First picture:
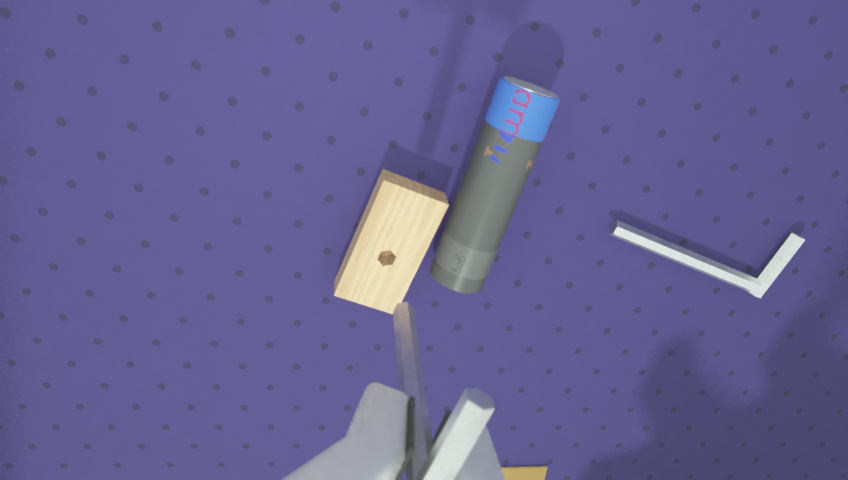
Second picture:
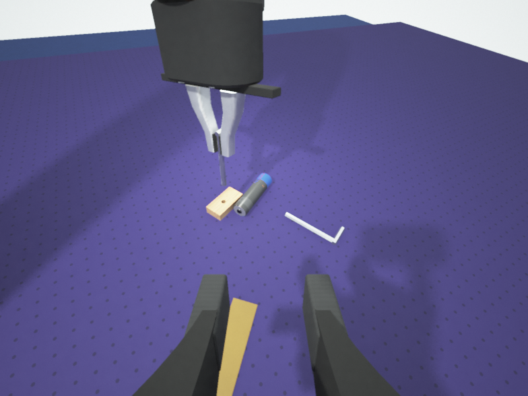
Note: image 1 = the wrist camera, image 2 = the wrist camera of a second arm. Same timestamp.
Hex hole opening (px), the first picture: (386, 258)
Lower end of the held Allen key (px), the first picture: (403, 309)
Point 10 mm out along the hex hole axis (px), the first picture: (388, 273)
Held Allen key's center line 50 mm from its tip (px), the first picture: (417, 438)
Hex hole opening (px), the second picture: (223, 201)
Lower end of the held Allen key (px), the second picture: (224, 184)
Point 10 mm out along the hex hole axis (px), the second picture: (222, 195)
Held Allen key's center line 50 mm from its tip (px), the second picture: (220, 146)
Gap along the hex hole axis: 29.4 mm
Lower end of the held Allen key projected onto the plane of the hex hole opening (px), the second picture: (225, 202)
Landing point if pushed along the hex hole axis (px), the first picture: (396, 259)
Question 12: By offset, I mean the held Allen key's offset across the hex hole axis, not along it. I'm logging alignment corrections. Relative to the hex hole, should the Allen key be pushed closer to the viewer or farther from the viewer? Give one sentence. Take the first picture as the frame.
It should be pushed closer to the viewer.
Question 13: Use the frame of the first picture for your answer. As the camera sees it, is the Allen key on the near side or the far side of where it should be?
the far side
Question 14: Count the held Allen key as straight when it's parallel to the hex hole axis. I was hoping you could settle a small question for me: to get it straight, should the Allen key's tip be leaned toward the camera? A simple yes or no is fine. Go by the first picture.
Yes
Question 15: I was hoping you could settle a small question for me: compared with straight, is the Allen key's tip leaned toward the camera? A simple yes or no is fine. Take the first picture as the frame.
No
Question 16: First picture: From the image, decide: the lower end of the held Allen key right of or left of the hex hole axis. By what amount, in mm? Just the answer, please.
Right, 3.1 mm
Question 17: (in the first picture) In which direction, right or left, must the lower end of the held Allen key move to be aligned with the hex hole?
Left
